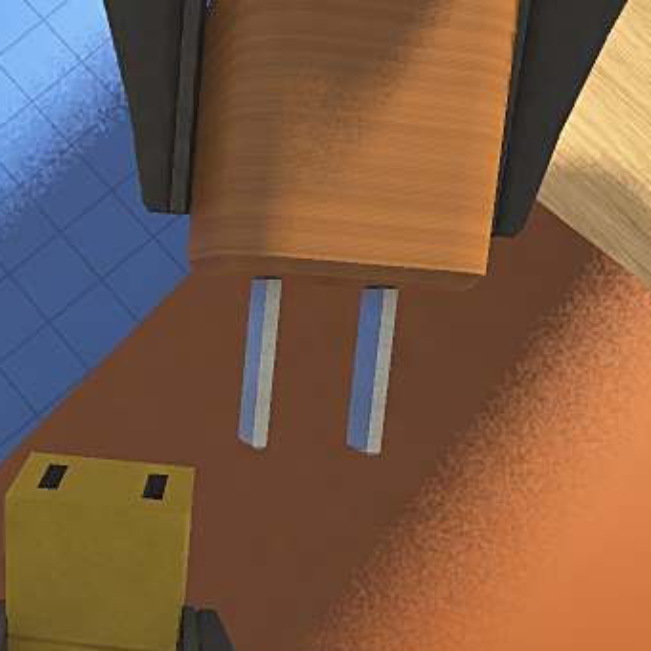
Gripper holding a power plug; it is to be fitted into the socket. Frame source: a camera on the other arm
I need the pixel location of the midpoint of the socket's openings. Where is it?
[104, 481]
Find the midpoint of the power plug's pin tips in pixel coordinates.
[307, 447]
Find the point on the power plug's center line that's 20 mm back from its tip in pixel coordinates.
[325, 263]
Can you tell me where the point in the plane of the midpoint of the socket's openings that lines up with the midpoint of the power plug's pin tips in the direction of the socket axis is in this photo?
[297, 524]
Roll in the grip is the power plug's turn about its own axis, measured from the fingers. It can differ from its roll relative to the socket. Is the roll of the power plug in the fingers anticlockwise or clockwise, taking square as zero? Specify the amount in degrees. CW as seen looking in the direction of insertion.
14° anticlockwise
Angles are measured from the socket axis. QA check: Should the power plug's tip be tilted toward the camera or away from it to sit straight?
The tip should be tilted 14° away from the camera.
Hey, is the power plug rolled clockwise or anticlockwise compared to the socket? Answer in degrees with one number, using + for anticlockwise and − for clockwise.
15
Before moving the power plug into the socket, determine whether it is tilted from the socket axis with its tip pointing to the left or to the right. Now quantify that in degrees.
0°
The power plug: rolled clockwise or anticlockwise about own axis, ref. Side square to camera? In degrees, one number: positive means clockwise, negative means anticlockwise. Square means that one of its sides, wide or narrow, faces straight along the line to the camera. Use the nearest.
-19
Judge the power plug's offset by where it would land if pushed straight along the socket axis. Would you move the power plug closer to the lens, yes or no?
No
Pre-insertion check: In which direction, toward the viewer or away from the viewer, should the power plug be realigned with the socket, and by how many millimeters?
Away from the viewer, 7 mm
